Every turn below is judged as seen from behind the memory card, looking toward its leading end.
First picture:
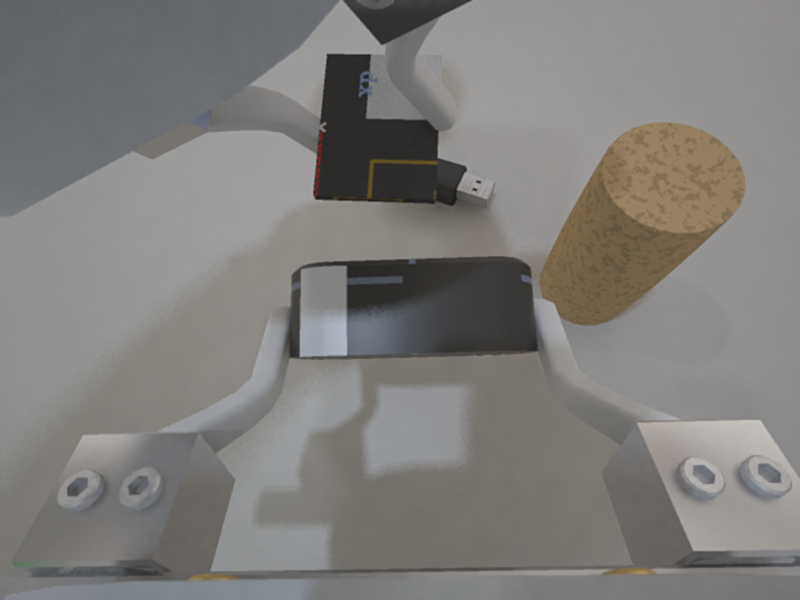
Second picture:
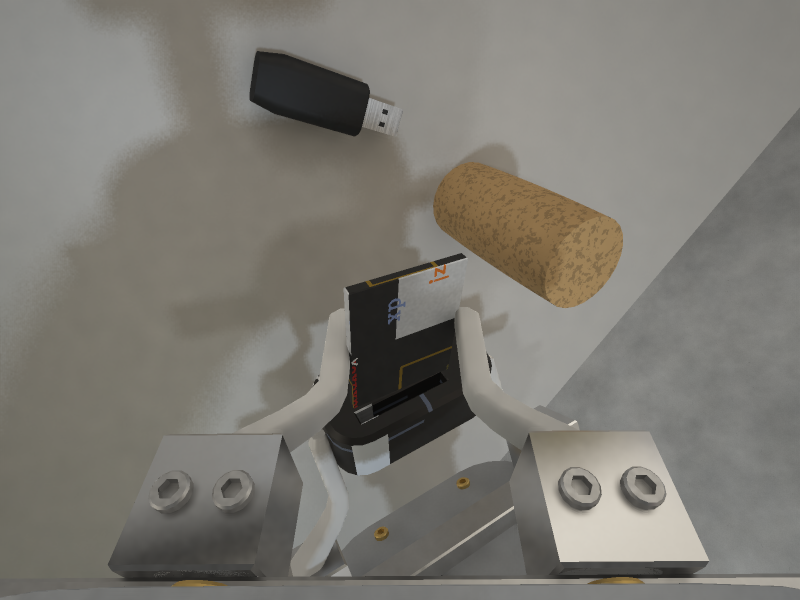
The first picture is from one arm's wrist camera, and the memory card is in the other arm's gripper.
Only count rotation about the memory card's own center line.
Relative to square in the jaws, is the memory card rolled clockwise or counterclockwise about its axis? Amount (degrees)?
Counterclockwise, 29°
